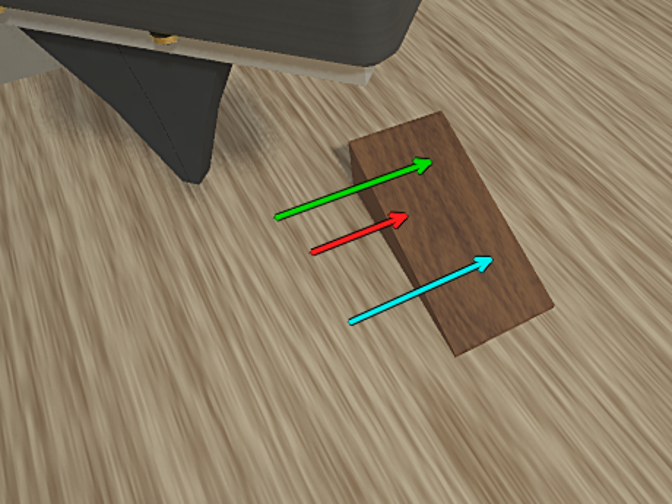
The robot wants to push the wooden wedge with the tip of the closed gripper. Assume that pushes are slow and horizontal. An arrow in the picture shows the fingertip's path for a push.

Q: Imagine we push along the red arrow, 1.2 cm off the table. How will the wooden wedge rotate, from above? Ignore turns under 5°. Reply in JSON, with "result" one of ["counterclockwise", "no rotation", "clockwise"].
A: {"result": "no rotation"}
